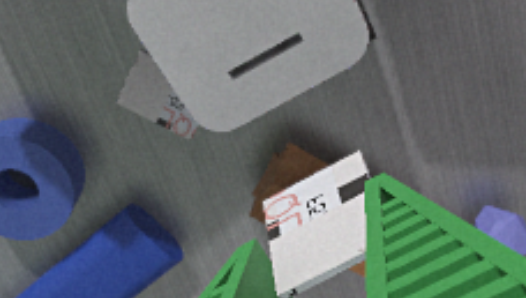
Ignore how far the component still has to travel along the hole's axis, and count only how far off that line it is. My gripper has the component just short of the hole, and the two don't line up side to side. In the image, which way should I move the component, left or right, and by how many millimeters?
Left, 11.8 mm

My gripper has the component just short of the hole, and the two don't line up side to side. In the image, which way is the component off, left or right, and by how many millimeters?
Right, 11.8 mm

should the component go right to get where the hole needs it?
no

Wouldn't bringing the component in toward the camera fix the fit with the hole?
Yes

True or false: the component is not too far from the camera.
False

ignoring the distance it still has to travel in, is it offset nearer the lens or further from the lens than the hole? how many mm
further from the lens, 4.9 mm

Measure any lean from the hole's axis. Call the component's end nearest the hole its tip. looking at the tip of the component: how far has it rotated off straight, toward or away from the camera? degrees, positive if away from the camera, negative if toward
-9°

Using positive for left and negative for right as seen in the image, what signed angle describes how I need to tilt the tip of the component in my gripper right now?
-6°
